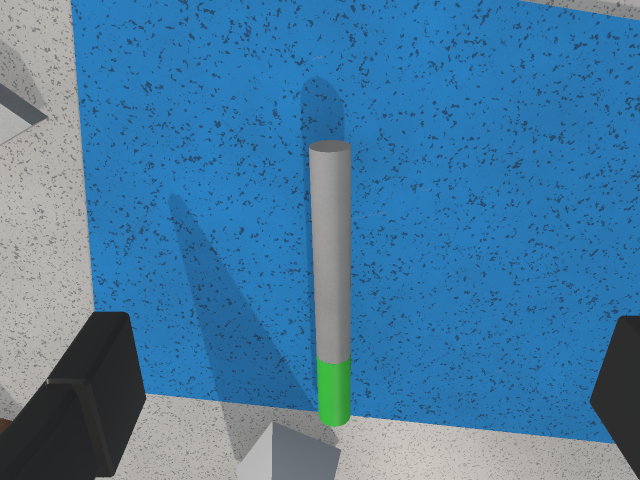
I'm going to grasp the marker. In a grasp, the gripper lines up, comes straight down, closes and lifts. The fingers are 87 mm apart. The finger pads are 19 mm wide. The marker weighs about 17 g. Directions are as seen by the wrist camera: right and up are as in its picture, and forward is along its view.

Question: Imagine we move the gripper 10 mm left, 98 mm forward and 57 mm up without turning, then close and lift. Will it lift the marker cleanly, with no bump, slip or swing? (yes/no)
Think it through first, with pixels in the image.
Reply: Open fingertips: (204, 148) and (430, 150)
Their height above the table: 6 mm
Way in: clear.
The fingers overlap it by 10 mm from their tips.
Width at the pads: 16 mm
Once gripped, the pads press on it head-on.
Weight: about 17 g
Center of mass: (332, 300), 66 mm horizontally from the middle of where it's gripped
The pads can hold that.
Answer: yes

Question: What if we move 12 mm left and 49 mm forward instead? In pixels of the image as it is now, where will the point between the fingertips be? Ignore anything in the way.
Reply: (313, 318)

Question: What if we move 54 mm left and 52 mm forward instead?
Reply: (168, 317)

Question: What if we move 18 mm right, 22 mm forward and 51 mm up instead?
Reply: (440, 115)

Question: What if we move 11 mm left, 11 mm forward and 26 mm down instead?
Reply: (312, 468)
